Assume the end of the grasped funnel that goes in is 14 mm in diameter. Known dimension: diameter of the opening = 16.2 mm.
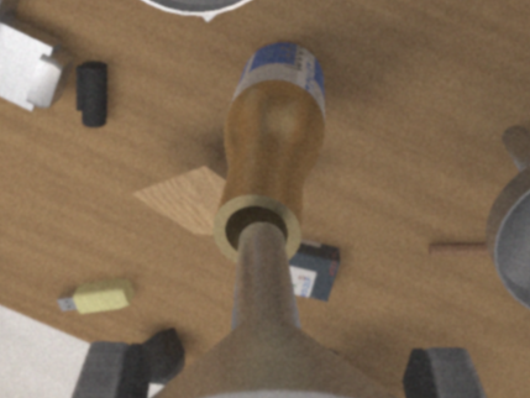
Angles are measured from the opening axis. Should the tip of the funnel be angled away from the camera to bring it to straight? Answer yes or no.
no
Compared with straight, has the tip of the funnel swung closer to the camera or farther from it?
farther
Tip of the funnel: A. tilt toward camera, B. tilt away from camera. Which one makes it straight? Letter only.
A
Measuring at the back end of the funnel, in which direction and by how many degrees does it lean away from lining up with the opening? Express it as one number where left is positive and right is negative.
-7°
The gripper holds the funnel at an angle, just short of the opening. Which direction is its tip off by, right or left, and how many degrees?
Left, 7 degrees
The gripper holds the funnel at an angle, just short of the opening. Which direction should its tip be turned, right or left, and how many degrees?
Right, 7 degrees
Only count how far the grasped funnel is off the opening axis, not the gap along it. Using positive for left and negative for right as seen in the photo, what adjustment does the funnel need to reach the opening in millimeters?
+1.7 mm
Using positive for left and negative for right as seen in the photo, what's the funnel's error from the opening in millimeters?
-1.7 mm
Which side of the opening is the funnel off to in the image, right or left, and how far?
Right, 1.7 mm
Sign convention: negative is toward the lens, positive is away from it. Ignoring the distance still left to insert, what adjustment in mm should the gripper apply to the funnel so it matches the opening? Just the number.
2.0
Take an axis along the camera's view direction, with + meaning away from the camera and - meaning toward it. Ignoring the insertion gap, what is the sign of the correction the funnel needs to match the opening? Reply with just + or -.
+
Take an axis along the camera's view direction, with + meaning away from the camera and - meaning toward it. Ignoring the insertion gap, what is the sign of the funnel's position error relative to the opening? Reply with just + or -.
-
